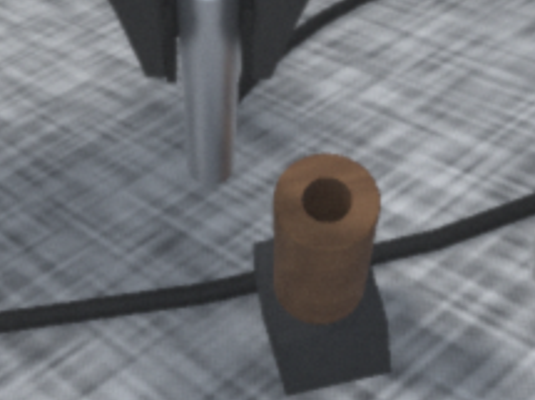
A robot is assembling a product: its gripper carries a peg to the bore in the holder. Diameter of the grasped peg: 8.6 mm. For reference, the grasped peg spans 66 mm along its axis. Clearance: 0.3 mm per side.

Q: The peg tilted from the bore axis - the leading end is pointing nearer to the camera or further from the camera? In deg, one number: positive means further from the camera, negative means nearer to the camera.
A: +5.4

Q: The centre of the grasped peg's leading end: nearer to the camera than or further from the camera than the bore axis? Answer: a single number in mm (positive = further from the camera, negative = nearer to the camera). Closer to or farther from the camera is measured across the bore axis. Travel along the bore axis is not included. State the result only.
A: +6

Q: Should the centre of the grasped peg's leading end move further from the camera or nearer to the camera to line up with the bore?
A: nearer

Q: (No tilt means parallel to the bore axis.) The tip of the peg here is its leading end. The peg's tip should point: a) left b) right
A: b

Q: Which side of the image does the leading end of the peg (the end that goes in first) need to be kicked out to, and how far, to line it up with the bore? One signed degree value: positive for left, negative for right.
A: -2.8°

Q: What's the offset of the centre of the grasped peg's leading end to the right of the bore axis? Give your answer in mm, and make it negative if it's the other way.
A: -21

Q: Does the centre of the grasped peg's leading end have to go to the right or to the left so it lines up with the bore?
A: right

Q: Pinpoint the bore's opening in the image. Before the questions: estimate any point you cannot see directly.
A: x=327, y=199

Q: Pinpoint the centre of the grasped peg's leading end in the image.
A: x=210, y=165

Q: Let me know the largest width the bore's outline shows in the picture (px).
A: 51 px

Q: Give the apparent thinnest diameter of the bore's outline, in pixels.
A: 45 px

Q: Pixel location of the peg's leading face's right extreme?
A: x=230, y=165

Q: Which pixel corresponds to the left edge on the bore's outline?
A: x=301, y=200

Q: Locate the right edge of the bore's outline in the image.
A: x=352, y=199

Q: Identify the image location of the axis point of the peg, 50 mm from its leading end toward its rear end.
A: x=209, y=30

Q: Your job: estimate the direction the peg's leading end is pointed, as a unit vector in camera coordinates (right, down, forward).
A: [-0.02, 0.37, 0.93]

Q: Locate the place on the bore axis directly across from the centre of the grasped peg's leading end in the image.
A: x=327, y=192

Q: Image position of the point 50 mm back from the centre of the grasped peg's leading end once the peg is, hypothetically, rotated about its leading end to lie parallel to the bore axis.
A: x=192, y=1

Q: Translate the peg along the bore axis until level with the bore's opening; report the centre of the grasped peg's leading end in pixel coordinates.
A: x=211, y=173
